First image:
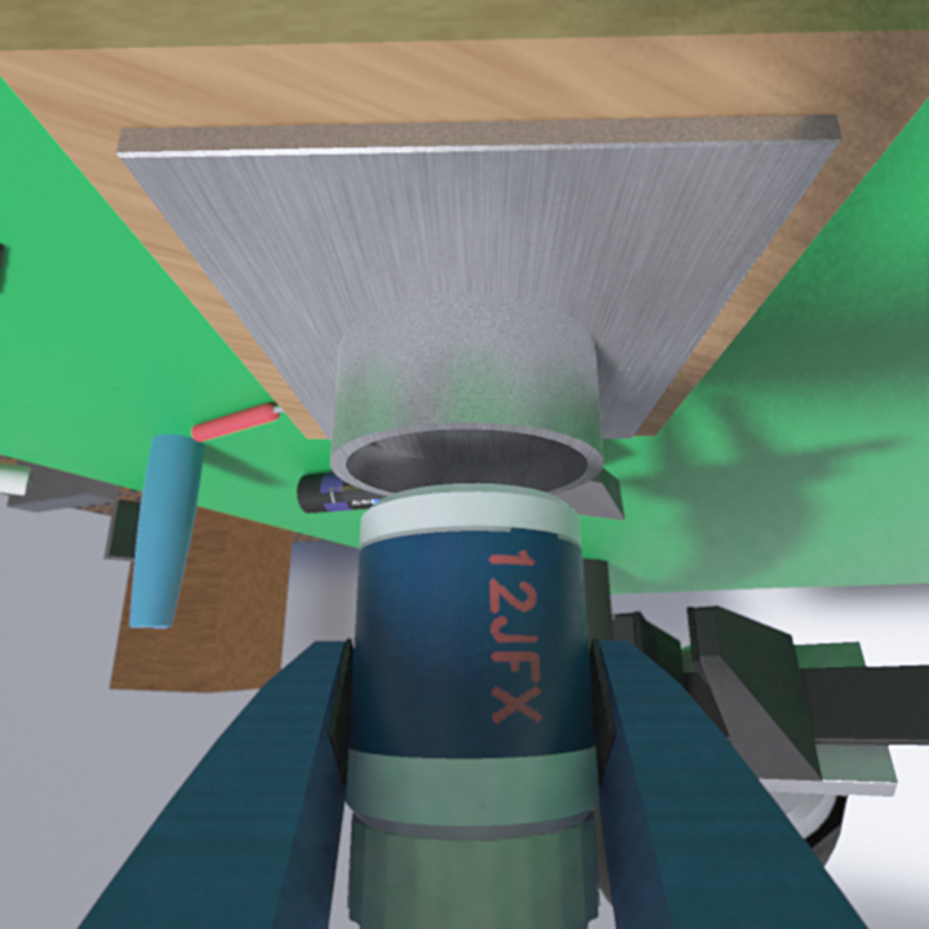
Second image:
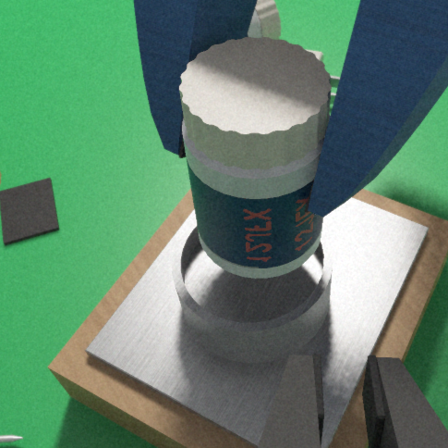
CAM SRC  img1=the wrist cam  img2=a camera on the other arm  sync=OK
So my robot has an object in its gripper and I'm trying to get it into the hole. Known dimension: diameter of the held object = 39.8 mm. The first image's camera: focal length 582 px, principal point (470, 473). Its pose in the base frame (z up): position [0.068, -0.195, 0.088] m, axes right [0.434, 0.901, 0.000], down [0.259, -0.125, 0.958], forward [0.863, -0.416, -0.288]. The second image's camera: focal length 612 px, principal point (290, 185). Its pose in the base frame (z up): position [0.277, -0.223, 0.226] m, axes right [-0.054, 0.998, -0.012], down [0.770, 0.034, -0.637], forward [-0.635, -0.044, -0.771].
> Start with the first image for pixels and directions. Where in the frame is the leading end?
(470, 513)
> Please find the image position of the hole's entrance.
(467, 471)
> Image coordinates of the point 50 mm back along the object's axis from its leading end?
(472, 819)
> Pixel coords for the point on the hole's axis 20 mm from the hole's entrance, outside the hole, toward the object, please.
(466, 572)
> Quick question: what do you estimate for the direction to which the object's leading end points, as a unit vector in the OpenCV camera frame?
[-0.01, -0.94, 0.33]
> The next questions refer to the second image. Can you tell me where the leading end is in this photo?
(260, 229)
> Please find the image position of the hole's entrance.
(252, 257)
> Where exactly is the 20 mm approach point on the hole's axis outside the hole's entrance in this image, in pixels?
(248, 221)
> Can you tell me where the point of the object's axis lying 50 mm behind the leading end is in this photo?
(256, 113)
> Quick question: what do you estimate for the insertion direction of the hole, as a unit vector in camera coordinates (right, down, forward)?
[0.01, 0.64, 0.77]
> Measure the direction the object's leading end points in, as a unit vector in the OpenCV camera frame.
[-0.02, 0.66, 0.75]
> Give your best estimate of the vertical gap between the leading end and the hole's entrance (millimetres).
9.7 mm
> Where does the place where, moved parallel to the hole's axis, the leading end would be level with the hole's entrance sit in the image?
(262, 246)
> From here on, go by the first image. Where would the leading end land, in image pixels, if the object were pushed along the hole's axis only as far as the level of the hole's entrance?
(470, 463)
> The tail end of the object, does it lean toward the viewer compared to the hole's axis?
Yes
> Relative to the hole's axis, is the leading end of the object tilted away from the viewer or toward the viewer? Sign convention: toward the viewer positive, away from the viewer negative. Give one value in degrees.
-2
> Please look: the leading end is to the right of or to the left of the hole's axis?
Right
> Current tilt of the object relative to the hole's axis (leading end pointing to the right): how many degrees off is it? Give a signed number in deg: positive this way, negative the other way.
0
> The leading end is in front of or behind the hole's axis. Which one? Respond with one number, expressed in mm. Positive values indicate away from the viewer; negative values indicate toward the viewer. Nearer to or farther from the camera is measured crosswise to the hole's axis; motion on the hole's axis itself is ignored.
-5.3
